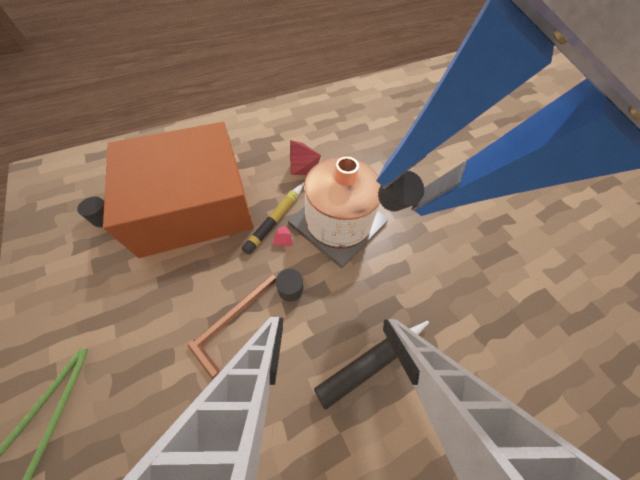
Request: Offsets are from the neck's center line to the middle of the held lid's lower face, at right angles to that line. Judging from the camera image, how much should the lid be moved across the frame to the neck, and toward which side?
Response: 36.3 mm toward the left
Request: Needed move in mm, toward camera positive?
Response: -23.9 mm
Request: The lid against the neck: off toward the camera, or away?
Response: toward the camera
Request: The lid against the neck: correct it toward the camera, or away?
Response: away
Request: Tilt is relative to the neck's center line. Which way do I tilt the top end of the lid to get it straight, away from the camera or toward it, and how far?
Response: Away from the camera, 20 degrees
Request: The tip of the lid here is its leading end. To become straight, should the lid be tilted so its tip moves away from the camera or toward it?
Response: It should be tilted so its tip moves toward the camera.
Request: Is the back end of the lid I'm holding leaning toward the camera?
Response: Yes.
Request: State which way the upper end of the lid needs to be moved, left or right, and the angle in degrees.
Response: Left, 19 degrees
